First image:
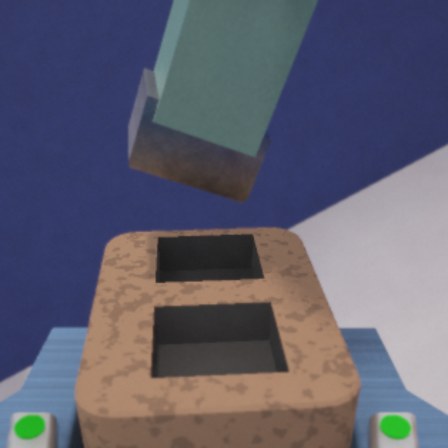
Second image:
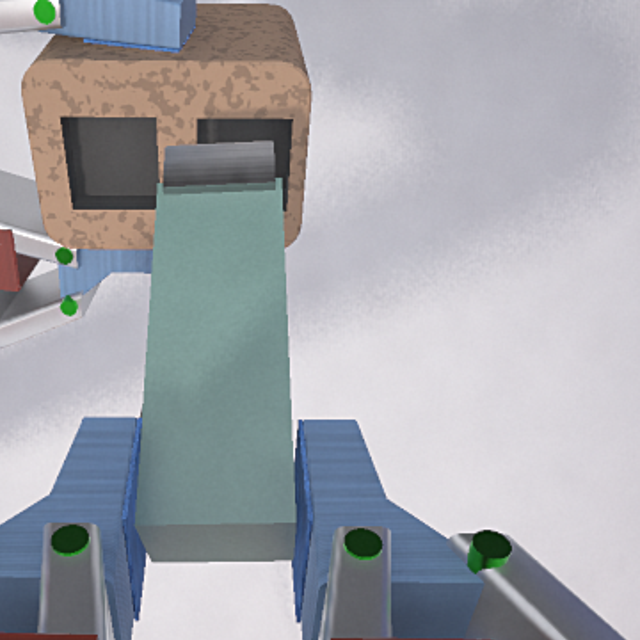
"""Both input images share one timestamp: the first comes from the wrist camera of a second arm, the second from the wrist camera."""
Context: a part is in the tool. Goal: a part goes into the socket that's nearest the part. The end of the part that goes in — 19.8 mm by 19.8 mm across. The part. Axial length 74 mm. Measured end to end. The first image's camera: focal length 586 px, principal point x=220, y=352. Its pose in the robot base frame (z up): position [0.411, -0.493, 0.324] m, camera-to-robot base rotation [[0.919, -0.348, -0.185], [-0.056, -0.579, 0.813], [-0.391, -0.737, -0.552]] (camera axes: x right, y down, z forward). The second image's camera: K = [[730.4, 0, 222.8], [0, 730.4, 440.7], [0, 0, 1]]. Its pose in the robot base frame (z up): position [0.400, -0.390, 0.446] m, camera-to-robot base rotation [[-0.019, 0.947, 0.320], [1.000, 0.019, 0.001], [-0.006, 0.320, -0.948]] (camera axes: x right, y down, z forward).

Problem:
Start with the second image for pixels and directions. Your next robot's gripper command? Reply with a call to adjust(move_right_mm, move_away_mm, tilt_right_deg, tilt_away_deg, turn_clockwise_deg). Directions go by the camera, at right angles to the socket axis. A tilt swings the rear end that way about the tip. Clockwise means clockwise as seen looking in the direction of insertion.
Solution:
adjust(4.3, 4.1, 0, -21, 4)
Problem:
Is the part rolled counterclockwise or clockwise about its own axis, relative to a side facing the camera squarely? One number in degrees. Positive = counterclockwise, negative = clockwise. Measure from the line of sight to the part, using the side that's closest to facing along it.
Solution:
+4
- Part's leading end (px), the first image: x=183, y=166
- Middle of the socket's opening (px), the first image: x=207, y=256
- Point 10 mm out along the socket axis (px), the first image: x=206, y=208
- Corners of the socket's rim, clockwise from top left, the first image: x=157, y=237, x=252, y=233, x=264, y=278, x=155, y=283
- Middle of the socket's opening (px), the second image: x=243, y=166
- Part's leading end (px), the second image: x=222, y=183
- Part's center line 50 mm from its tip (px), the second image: x=220, y=405
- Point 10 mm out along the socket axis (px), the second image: x=244, y=184
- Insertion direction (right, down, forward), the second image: [0.01, -0.66, 0.75]
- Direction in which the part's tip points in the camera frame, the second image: [0.01, -0.88, 0.47]
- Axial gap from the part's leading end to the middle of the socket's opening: 19.5 mm
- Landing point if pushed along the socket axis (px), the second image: x=223, y=147
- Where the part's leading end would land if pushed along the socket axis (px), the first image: x=187, y=267
